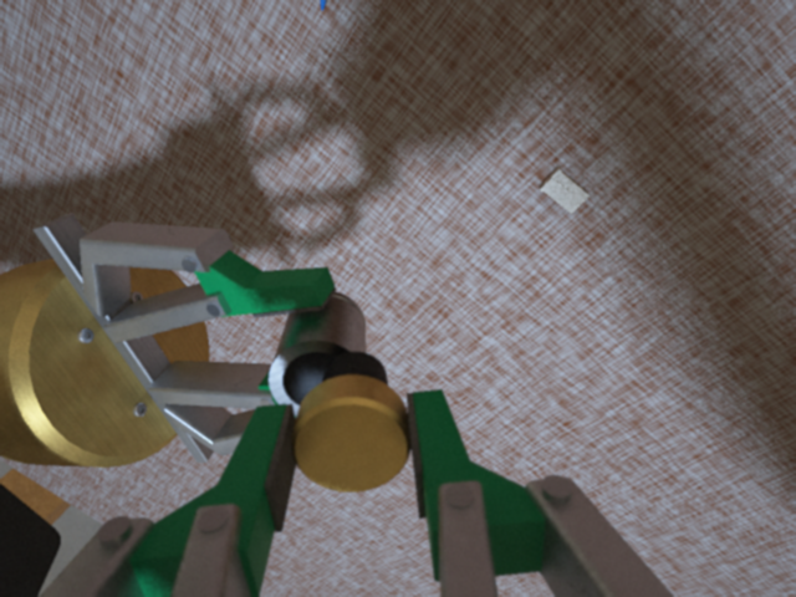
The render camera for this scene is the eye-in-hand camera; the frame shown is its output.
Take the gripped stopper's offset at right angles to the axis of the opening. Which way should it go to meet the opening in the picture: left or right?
Left
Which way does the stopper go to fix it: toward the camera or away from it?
Away from the camera, 2.9 mm.
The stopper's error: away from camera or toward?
Toward the camera.
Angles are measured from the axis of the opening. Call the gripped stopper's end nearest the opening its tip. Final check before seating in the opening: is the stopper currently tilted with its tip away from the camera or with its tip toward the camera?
It is tilted with its tip 1.7° away from the camera.
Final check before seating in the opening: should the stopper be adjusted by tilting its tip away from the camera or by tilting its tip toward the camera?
It should be adjusted by tilting its tip 1.7° toward the camera.
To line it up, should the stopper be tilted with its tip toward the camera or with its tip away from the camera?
Tilt it 1.7° with its tip toward the camera.
